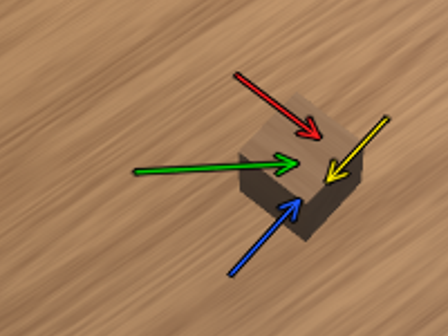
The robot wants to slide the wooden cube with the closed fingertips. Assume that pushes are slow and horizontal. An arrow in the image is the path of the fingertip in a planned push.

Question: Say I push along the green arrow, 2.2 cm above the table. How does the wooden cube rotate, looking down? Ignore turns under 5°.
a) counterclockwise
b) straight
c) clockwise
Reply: b
